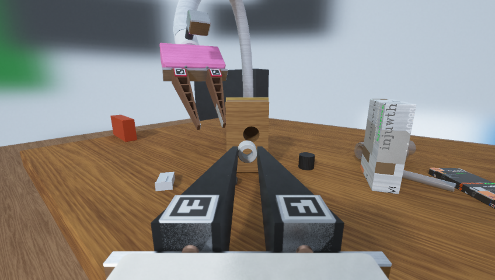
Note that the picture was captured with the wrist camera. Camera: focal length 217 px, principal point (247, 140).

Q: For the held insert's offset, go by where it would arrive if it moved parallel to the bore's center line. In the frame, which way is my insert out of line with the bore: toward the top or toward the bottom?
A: bottom

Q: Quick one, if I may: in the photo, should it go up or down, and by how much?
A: Up, 2.8 mm

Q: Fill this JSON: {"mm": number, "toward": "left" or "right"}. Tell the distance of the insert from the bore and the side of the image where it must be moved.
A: {"mm": 4.9, "toward": "right"}

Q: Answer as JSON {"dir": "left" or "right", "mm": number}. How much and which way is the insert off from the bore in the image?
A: {"dir": "left", "mm": 4.9}

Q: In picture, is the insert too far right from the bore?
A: No
